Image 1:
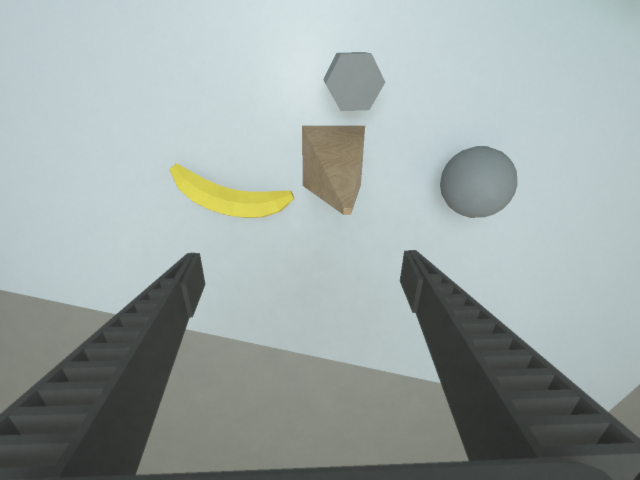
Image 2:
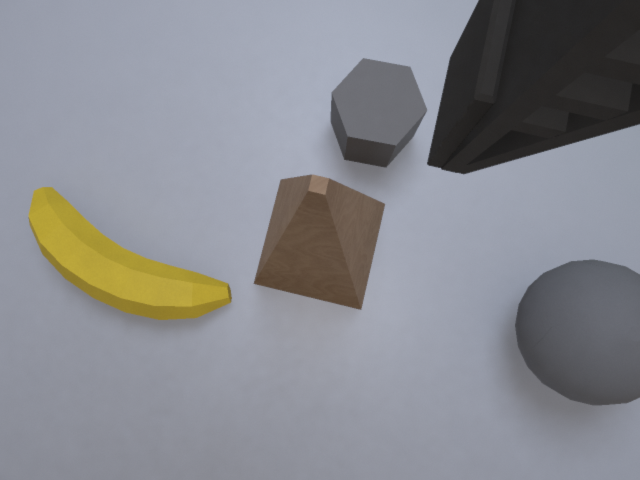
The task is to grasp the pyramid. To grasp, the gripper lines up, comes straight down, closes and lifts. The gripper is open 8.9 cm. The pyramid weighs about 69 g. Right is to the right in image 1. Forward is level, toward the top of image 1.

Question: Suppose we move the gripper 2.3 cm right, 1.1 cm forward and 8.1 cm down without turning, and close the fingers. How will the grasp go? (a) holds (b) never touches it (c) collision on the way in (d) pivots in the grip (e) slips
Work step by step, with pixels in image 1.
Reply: Open fingertips: [268, 180] and [408, 180]
Their height above the table: 9.0 cm
Way in: clear.
The fingers overlap it by 2.0 cm from their tips.
Width at the pads: 1.3 cm
Once gripped, the pads press on it about 10° from head-on.
Weight: about 69 g
Center of mass: [335, 168], 0.5 cm horizontally from the middle of where it's gripped
The pads can hold that.
Answer: a
